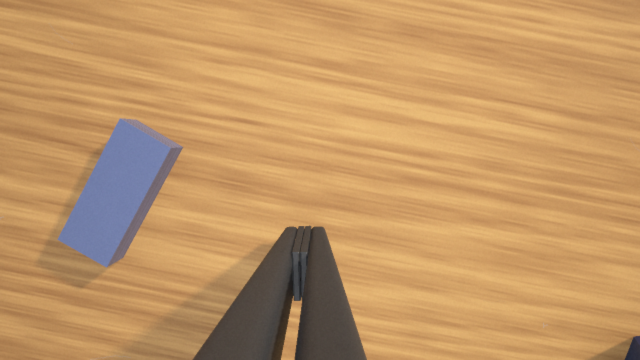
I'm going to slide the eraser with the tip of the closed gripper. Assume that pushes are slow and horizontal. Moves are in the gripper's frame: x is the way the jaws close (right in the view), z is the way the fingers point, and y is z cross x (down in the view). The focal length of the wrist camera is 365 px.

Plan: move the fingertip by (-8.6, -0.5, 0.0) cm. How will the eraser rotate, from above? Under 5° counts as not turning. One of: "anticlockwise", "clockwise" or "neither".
clockwise

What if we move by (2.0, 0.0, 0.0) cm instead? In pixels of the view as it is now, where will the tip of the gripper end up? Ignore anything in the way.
(356, 245)

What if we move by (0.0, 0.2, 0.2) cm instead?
(306, 248)

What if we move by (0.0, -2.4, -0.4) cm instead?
(304, 188)
